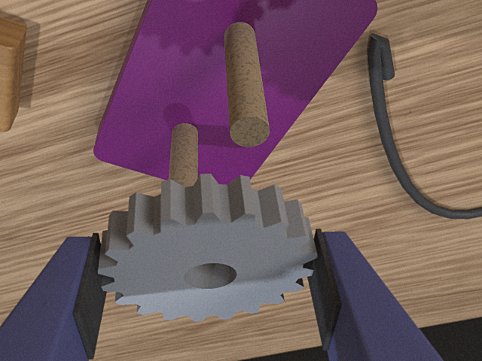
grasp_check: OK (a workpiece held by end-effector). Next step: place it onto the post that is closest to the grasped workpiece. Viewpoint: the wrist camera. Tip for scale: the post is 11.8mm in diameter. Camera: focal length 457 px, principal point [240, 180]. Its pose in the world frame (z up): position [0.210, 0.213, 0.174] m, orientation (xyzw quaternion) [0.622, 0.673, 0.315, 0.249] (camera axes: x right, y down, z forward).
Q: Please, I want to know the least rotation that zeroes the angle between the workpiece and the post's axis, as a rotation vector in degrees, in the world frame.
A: [3, -2, 0]

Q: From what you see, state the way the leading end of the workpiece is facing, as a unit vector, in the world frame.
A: [-0.04, -0.05, -1.00]

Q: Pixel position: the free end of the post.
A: [249, 132]

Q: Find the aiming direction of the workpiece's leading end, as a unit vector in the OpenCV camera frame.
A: [-0.10, -0.76, 0.64]

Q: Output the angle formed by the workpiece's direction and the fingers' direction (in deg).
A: 10°

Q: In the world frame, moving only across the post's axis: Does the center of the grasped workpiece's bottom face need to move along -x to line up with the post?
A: yes

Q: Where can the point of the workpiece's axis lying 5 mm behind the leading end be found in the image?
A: [209, 258]

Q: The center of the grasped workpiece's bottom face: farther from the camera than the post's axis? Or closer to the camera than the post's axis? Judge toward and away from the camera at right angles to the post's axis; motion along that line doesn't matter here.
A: farther

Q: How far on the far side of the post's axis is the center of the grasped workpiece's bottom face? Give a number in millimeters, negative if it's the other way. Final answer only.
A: 2.5

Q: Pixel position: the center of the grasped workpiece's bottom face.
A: [208, 240]

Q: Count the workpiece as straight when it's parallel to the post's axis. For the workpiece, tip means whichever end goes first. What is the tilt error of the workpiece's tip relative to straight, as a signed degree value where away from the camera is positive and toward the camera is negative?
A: -3°

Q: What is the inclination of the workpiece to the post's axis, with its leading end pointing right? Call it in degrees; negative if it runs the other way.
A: -2

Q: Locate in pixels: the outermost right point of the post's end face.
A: [269, 131]

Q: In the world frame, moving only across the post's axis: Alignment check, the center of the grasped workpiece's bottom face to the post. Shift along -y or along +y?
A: +y

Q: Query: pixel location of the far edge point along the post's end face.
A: [249, 146]
